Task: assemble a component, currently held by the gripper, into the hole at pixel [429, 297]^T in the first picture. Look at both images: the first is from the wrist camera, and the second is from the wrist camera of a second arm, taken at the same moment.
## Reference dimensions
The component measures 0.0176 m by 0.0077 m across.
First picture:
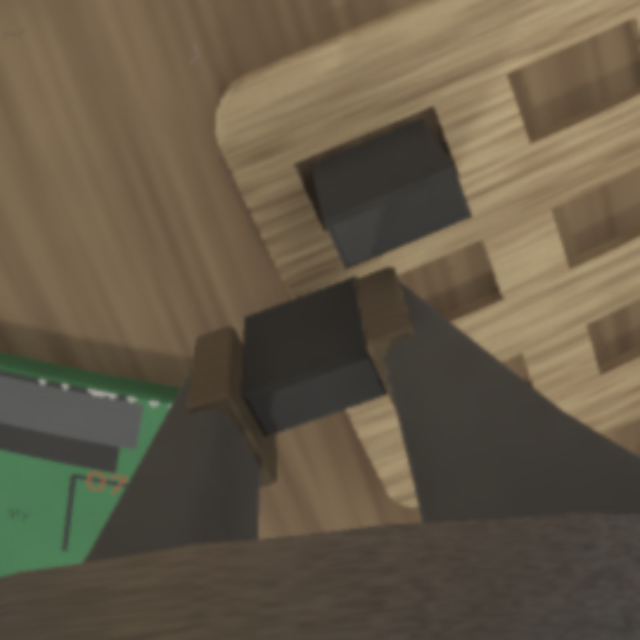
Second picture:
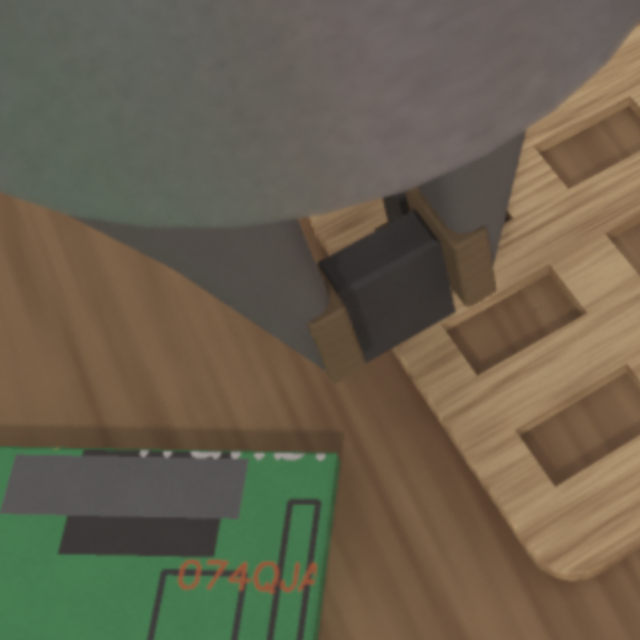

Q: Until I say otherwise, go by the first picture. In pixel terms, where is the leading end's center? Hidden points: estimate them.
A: [309, 314]
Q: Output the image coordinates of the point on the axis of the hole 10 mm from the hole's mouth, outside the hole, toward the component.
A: [443, 329]
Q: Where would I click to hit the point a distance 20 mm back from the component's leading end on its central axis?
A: [316, 391]
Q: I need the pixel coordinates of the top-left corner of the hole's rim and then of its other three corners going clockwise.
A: [351, 293], [482, 239], [504, 299], [377, 351]
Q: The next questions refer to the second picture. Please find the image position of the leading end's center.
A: [398, 324]
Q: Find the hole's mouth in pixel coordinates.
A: [514, 318]
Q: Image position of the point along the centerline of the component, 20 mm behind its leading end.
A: [378, 256]
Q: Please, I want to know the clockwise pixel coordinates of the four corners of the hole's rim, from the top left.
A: [440, 324], [549, 264], [587, 313], [477, 376]
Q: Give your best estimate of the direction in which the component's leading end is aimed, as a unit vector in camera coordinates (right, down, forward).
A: [0.05, 0.53, 0.84]
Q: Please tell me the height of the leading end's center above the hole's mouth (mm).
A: 4 mm
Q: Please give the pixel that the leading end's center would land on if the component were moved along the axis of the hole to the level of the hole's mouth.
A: [401, 336]
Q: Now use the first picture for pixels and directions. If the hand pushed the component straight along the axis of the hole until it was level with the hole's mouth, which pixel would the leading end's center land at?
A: [307, 301]
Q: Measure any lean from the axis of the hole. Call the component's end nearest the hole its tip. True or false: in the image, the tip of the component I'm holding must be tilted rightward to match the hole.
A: False
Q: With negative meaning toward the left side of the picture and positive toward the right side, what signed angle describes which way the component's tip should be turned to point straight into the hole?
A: -2°
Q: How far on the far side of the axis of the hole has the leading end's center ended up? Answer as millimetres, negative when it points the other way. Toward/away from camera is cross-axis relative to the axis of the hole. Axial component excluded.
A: -5
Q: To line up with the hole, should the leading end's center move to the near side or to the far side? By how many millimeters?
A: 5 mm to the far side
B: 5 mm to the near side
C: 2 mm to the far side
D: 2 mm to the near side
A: A
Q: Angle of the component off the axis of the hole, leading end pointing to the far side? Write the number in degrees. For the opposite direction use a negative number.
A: 1
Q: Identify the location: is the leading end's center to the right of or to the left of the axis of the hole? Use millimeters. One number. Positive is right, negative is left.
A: -18
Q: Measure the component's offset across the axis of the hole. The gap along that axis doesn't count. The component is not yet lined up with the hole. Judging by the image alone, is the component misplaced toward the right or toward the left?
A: Toward the left
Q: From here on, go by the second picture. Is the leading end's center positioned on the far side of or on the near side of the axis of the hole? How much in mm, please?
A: 0 mm
